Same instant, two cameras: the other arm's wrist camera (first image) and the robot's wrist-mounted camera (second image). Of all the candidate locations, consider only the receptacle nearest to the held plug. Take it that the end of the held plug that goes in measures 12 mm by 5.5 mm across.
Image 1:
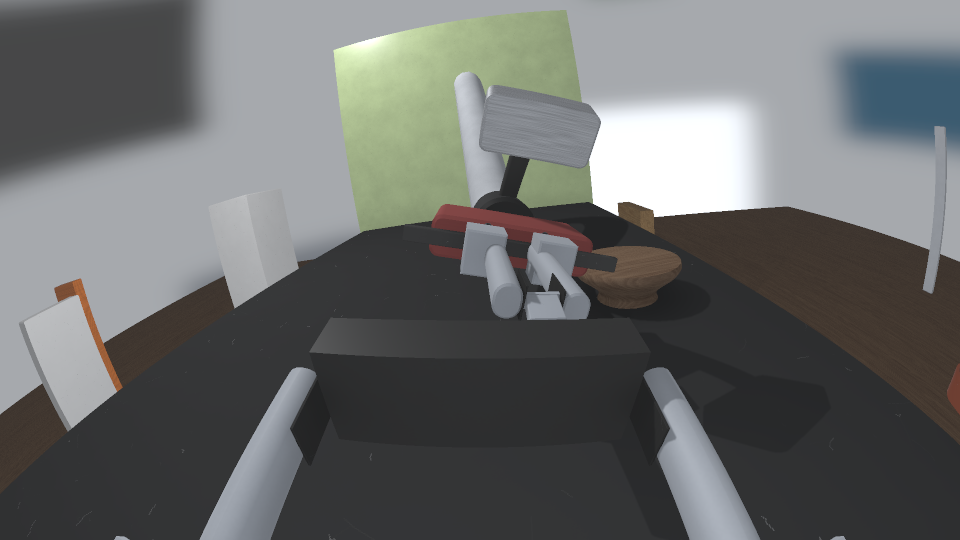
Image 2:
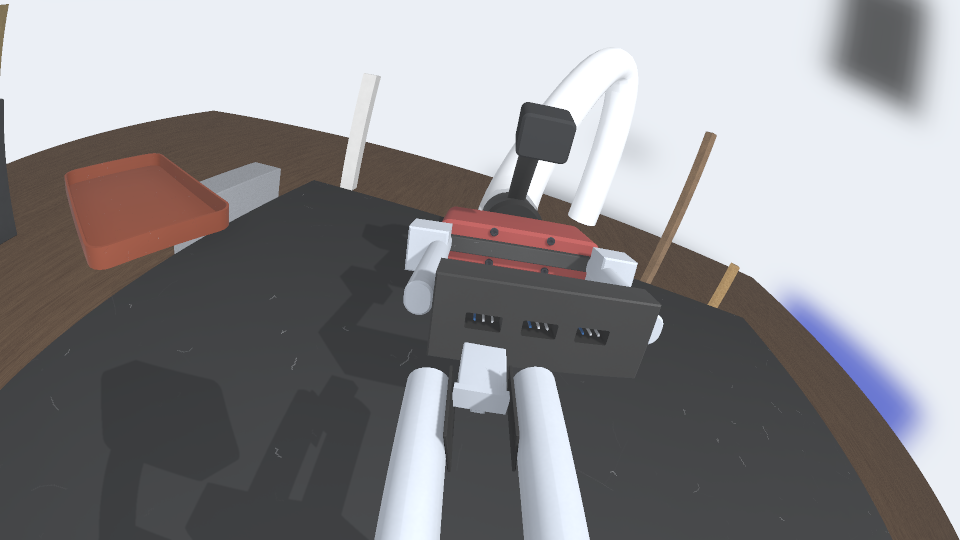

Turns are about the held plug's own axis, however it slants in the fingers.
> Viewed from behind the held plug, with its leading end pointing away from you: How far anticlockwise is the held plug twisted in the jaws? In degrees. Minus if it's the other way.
-11
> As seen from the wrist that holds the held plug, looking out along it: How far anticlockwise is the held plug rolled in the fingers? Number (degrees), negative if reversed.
-11
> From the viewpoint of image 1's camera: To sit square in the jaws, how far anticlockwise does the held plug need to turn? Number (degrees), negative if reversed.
-11
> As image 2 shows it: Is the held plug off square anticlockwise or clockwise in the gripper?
Clockwise
